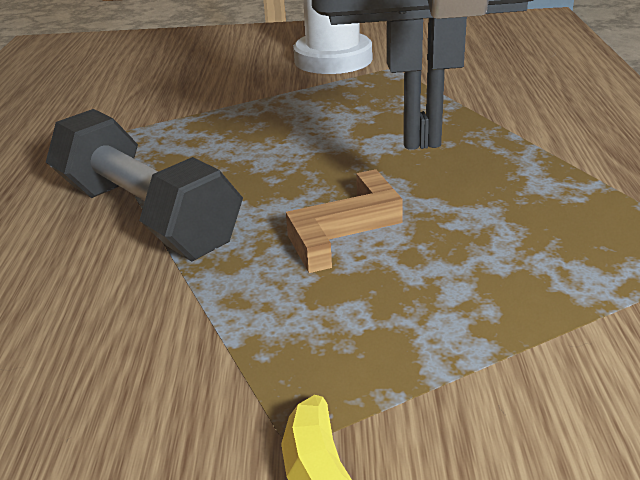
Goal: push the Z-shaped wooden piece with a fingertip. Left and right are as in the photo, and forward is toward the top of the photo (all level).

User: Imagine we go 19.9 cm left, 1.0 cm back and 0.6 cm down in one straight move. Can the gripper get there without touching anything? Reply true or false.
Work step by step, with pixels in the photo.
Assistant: Path of the gripper's tip: (422, 144) to (140, 170)
Height above the table: 5.8 cm to 5.2 cm
After 13.9 cm, a finger hits the dumbbell at (208, 166).
Answer: false
